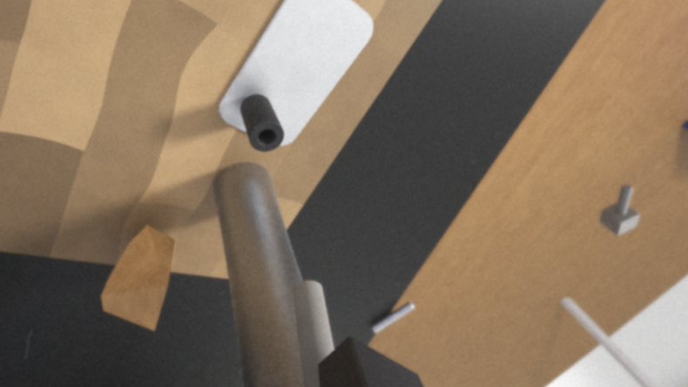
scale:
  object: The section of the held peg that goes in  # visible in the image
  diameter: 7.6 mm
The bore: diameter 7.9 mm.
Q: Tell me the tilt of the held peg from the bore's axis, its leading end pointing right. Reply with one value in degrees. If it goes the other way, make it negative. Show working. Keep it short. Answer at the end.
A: Leading end at (306, 285)
10 mm back along its center line: (312, 324)
If it were straight, that would be at (319, 322)
The difference has a component of 6.7 px left
At about 4.36 px/mm, that's 6.7 / 4.36 = 1.5 mm
Its rear end leans asin(1.5 / 10) = 9° that way, so its leading end points right
Answer: 9

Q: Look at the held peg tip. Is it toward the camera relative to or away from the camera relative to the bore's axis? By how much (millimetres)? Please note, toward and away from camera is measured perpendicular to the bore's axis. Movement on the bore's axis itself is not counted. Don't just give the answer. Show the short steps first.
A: Leading end at (306, 285), bore at (267, 137)
Gap along the axis ≈ 77.1 mm
Pushed straight in, it lands at (253, 130)
Its miss has a component of 10.6 px toward the camera
Scale that way ≈ 1.97 px/mm
Offset = 10.6 / 1.97 = 5.4 mm
Answer: Toward, 5.4 mm
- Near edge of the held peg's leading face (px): (304, 280)
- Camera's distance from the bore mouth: 15.5 cm
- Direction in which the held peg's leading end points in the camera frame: [-0.11, -0.60, 0.79]
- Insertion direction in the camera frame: [-0.26, -0.56, 0.79]
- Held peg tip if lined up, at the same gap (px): (326, 290)
